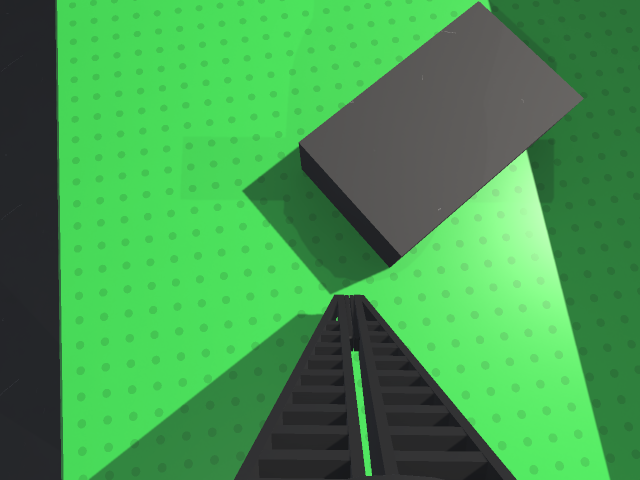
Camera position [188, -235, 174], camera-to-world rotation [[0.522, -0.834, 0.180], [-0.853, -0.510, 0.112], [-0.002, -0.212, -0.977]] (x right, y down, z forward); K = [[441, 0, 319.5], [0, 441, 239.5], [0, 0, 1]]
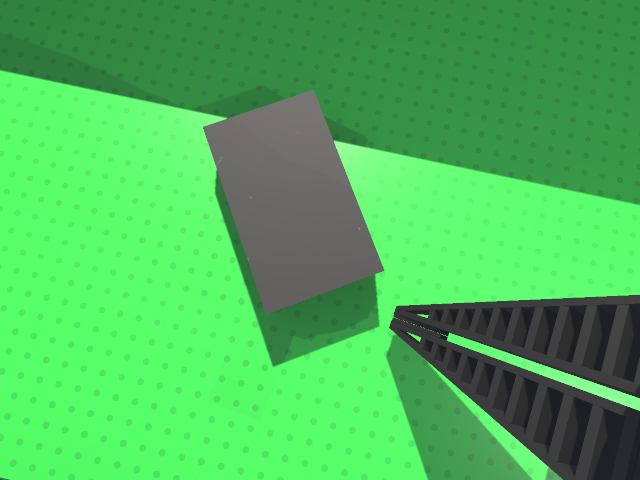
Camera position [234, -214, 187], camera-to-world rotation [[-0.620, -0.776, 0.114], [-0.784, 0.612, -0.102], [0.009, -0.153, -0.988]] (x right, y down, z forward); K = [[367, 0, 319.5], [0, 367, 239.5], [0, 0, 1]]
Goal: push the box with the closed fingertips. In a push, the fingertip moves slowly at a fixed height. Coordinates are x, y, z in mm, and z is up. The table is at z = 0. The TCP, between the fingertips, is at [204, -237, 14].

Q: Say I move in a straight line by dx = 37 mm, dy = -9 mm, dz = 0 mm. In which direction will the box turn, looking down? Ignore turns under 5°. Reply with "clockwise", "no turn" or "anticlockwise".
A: anticlockwise
